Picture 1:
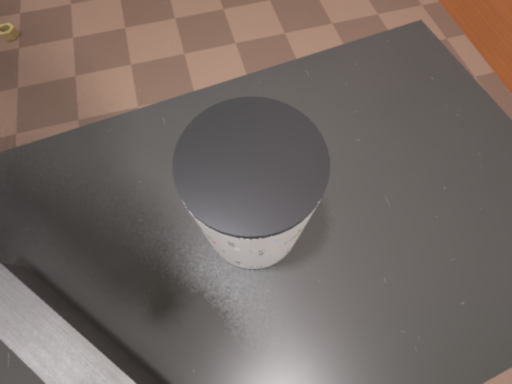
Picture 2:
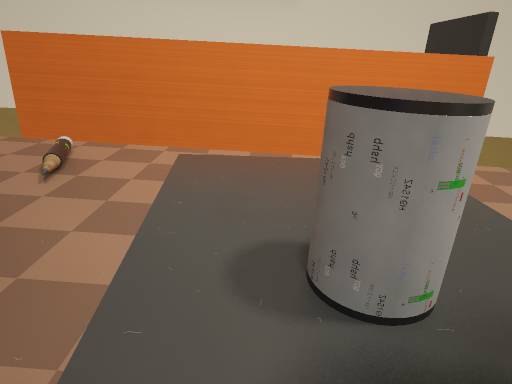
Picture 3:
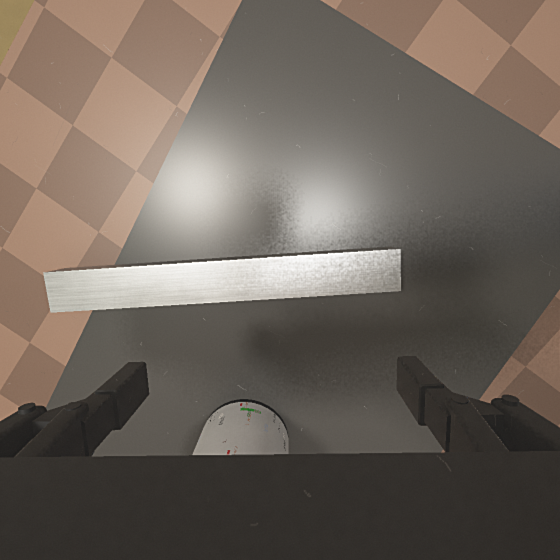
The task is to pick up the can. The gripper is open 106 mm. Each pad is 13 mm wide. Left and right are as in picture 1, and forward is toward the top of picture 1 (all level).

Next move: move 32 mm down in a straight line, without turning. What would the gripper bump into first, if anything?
Nothing
